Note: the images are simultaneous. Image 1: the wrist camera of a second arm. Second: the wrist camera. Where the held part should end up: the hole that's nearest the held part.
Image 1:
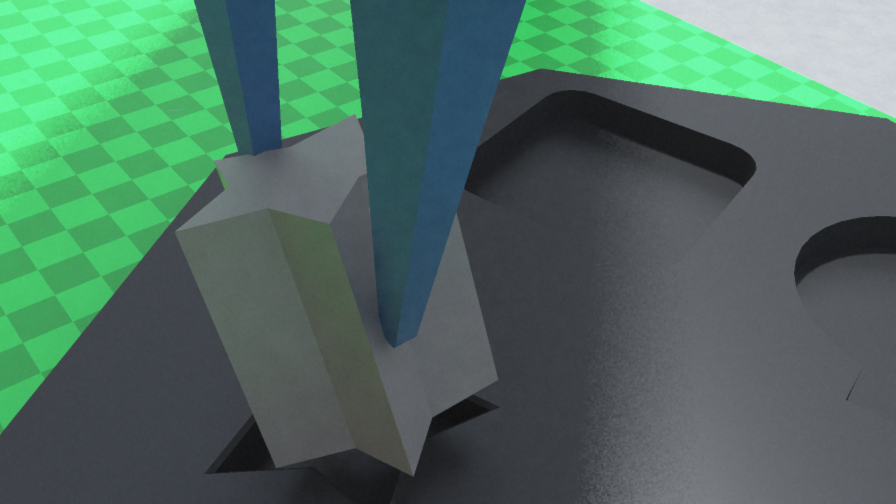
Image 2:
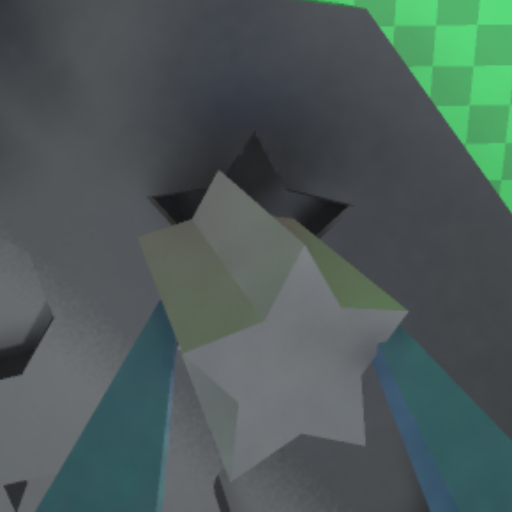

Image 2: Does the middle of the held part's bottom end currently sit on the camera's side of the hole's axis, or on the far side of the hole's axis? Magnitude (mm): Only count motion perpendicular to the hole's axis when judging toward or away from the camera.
1 mm to the far side

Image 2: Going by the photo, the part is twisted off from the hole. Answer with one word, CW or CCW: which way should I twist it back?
CW

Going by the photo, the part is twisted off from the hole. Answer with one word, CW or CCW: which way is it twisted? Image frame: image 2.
CCW

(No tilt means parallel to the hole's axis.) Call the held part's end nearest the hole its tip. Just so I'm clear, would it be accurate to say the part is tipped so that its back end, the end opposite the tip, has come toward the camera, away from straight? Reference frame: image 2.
Yes

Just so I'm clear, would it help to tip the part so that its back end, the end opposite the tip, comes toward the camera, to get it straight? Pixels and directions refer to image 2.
No

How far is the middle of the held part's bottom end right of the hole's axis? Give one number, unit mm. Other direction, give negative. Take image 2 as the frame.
-9

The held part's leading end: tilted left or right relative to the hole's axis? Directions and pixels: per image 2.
left

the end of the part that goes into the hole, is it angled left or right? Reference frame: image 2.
left
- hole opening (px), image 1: [347, 402]
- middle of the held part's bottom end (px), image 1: [380, 401]
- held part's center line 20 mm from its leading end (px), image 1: [351, 316]
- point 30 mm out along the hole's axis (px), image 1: [340, 291]
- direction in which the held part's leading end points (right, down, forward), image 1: [0.22, 0.85, 0.48]
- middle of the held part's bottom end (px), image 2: [218, 252]
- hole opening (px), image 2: [249, 232]
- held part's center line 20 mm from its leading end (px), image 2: [244, 288]
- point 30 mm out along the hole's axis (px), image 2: [259, 298]
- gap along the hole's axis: 7 mm
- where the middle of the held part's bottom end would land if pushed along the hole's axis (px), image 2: [218, 239]
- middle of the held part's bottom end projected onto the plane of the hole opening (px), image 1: [381, 425]
